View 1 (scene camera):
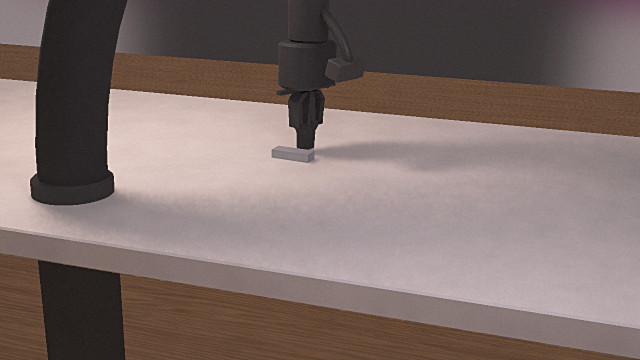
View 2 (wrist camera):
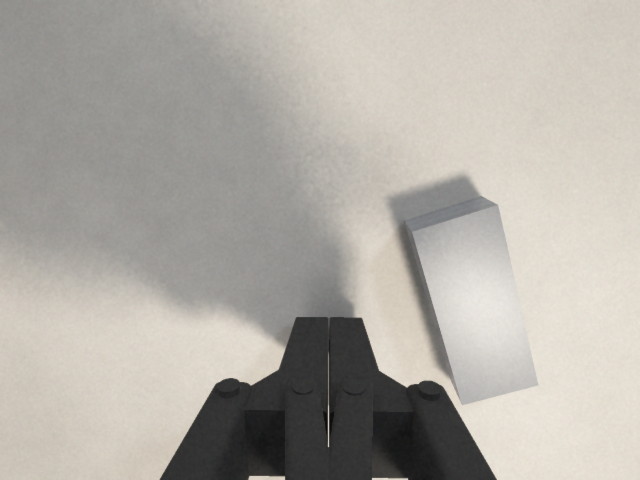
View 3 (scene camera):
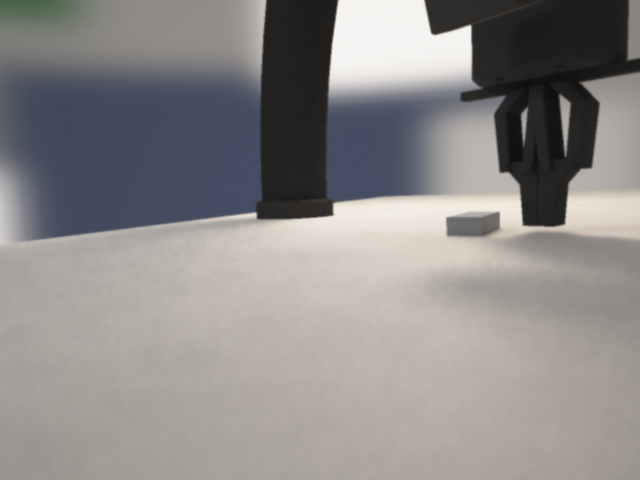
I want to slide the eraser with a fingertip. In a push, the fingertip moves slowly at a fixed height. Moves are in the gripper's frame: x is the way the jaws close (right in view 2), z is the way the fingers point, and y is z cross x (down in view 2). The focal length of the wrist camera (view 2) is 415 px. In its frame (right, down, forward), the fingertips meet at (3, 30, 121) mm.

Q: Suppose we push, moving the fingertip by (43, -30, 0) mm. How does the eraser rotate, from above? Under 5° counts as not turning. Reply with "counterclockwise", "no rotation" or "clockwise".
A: clockwise
